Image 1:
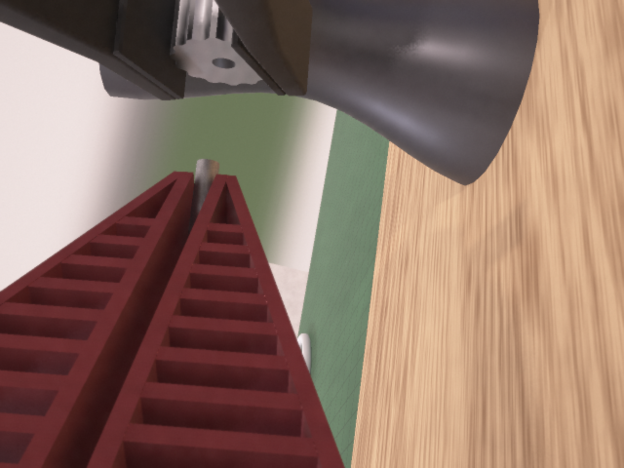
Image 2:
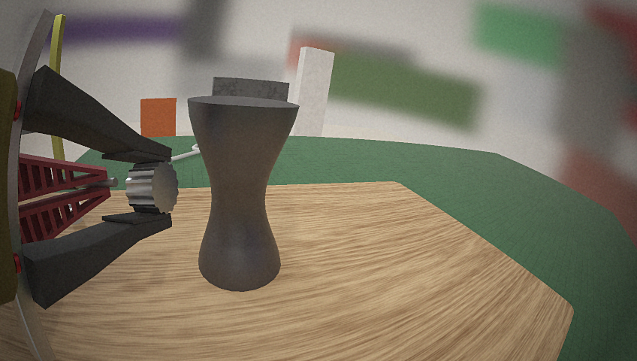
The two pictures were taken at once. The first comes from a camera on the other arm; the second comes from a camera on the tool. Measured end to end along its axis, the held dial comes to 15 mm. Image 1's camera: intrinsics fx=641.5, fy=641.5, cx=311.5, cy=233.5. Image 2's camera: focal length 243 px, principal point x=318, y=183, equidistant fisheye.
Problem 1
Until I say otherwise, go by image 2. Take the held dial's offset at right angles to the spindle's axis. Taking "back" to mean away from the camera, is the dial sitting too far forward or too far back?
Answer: too far forward
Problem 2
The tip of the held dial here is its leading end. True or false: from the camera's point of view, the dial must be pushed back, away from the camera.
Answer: True
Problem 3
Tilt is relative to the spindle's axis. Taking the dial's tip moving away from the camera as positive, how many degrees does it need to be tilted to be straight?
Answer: -3°
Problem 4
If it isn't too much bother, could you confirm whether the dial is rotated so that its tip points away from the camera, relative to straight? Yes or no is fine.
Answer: Yes
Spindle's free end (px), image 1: x=208, y=162
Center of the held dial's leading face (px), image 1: x=223, y=63
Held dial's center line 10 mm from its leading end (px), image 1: x=227, y=22
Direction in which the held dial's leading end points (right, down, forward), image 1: [-0.06, 0.98, -0.18]
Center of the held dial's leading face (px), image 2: x=141, y=188
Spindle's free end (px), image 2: x=115, y=182
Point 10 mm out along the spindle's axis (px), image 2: x=128, y=181
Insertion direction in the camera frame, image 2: [-0.99, 0.02, -0.10]
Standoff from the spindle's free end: 22 mm
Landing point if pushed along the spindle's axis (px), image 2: x=109, y=188
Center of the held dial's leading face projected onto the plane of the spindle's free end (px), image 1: x=212, y=155
